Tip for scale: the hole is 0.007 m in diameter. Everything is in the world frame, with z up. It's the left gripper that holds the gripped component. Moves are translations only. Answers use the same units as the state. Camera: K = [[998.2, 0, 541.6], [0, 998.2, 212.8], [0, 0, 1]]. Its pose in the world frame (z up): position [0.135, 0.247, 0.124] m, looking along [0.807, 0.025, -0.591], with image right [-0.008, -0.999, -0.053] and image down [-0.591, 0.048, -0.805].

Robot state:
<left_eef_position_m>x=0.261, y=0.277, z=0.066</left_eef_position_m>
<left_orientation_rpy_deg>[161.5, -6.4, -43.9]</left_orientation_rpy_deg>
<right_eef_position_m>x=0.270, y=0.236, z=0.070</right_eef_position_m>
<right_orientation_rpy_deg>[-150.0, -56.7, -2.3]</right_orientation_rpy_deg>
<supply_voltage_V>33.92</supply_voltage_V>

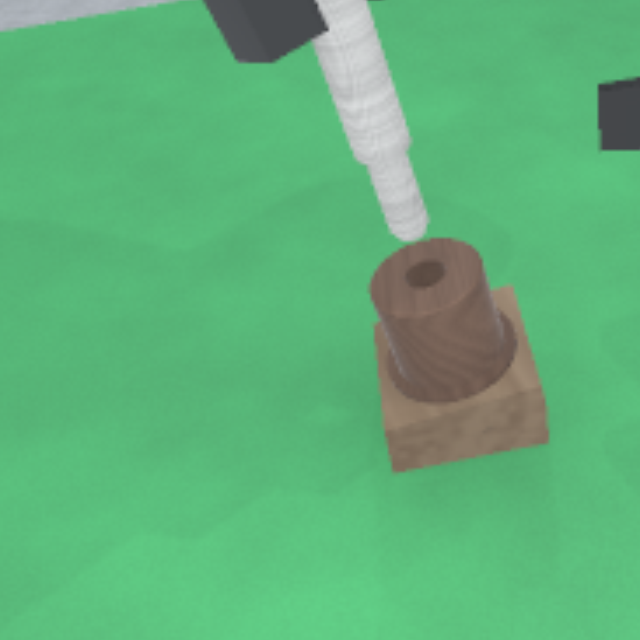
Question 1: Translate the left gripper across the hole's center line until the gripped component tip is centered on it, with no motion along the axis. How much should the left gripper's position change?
x=0.000, y=0.000, z=0.000

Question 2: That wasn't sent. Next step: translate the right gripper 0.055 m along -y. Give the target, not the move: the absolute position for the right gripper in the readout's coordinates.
x=0.270, y=0.181, z=0.070
